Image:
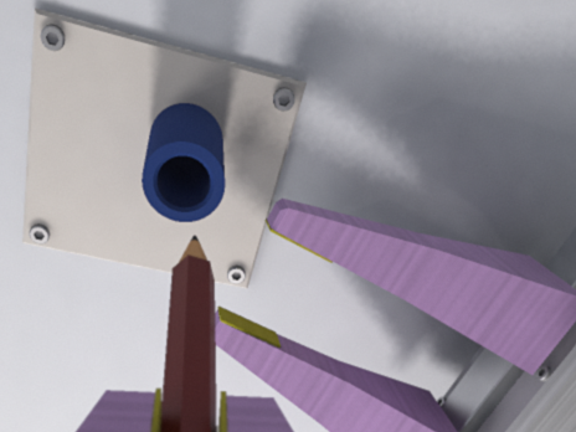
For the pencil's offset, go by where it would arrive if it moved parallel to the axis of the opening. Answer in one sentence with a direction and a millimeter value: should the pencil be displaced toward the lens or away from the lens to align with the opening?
It should be displaced 3.8 mm away from the lens.

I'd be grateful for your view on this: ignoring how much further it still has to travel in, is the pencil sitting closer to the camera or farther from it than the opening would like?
closer

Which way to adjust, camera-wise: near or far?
Far.

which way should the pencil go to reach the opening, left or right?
left
